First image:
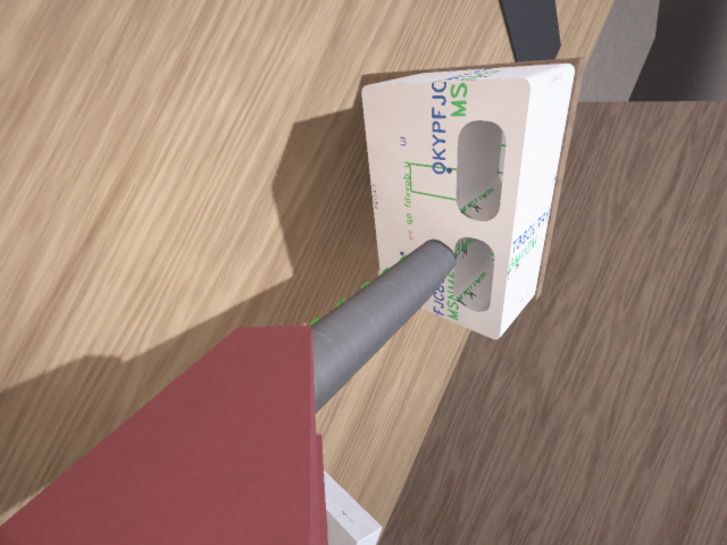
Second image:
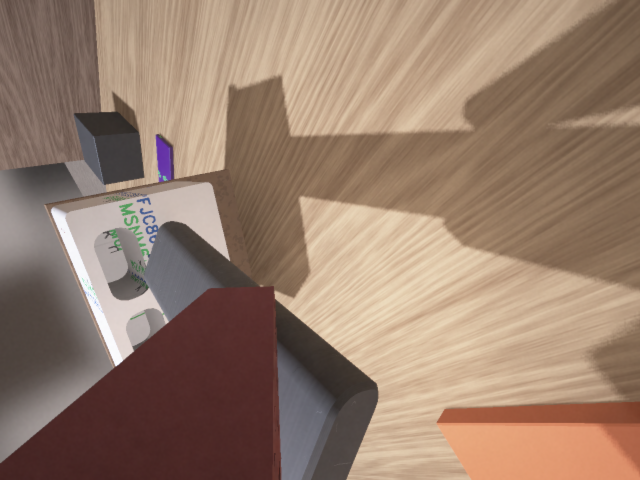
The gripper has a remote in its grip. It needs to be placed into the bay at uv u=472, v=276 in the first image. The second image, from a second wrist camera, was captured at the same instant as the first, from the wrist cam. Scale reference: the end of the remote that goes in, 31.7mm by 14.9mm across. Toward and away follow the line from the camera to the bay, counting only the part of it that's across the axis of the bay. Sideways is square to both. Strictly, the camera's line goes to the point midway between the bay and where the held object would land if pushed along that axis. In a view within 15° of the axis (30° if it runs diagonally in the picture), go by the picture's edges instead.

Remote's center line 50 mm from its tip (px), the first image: (355, 334)
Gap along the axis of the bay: 7 mm
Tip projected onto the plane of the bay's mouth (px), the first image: (436, 264)
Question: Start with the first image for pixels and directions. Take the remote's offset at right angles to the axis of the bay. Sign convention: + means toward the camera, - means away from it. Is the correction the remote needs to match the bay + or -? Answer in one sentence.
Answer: The correction is +.
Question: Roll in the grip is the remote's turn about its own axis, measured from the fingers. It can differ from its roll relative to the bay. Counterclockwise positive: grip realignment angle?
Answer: +29°
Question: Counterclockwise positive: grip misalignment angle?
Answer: -29°
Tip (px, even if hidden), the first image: (427, 271)
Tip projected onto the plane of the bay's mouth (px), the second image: (162, 251)
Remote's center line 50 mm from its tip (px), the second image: (207, 302)
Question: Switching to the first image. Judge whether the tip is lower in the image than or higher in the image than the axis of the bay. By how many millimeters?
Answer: Higher, 13 mm
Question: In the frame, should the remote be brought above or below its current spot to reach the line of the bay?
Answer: Below
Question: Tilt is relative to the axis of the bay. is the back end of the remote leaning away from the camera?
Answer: no
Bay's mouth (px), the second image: (124, 264)
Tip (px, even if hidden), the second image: (167, 253)
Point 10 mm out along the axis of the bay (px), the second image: (131, 269)
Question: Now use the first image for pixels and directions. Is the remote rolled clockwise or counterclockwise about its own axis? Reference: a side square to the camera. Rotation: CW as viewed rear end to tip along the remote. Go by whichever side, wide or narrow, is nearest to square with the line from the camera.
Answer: Counterclockwise
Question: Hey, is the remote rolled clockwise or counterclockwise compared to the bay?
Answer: Clockwise
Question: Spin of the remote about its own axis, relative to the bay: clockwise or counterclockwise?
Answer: Clockwise
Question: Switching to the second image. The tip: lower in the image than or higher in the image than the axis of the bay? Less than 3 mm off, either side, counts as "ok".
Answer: Higher
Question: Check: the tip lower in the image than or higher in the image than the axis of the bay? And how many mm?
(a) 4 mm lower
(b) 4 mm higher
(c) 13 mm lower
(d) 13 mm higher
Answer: d
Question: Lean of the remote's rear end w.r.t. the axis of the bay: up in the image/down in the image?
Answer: Down
